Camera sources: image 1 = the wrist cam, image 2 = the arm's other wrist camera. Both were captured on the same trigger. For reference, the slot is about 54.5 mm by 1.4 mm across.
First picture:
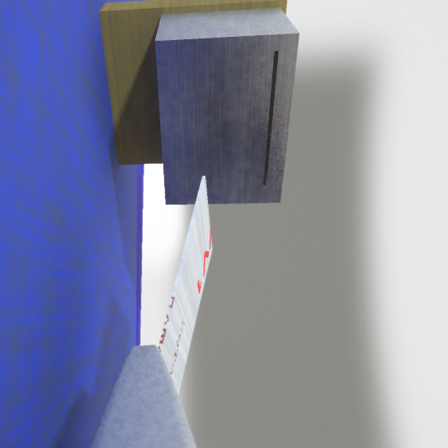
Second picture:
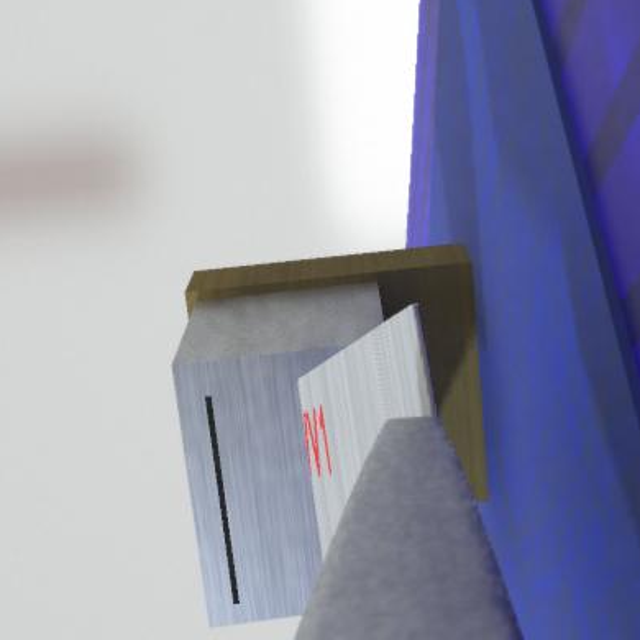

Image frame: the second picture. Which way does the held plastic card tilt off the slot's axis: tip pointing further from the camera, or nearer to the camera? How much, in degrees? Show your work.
Tip at (318, 518)
10 mm back along its center line: (328, 519)
If it were straight, that would be at (318, 548)
The difference has a component of 24.9 px nearer to the camera
At about 4.88 px/mm, that's 24.9 / 4.88 = 5.1 mm
Its rear end leans asin(5.1 / 10) = 31° that way, so its tip points further from the camera
Final answer: 31 degrees further
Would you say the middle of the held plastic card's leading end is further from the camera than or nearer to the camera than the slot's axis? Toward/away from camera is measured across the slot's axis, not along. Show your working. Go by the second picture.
The second picture: tip at (318, 518), slot at (222, 502)
The first picture: tip at (208, 217), slot at (270, 124)
Let g be the gap along the axis, d the offset away from the second picture's camera, and s the offset to the right in the second picture
s ≈ 20.6 mm
In the second picture it looks 0.5 mm out along the axis: 0.52 g + 0.85 d - 0.07 s = 0.5
In the first picture it looks 22.1 mm out along the axis: 0.43 g - 0.76 d - 0.49 s = 22.1
Solving: g = 37.9 mm, d = -20.9 mm
Final answer: nearer
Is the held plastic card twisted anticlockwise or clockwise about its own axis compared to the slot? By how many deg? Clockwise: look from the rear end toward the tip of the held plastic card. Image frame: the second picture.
0 degrees
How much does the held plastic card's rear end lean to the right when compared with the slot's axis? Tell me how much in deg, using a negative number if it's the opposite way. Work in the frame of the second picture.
8
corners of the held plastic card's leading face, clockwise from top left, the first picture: (202, 178), (205, 178), (212, 247), (210, 246)
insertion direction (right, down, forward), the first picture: [0.07, -0.59, 0.81]
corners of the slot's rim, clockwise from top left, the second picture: (205, 400), (211, 399), (239, 600), (233, 601)
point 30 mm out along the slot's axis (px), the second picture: (207, 582)
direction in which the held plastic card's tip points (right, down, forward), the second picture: [-0.29, 0.31, 0.91]
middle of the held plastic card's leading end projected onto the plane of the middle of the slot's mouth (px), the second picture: (319, 427)
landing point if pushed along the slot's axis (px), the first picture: (205, 164)
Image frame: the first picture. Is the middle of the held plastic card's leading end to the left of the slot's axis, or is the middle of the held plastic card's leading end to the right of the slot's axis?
left
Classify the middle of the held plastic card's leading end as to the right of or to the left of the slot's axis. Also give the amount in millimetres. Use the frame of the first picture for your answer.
27.2 mm left
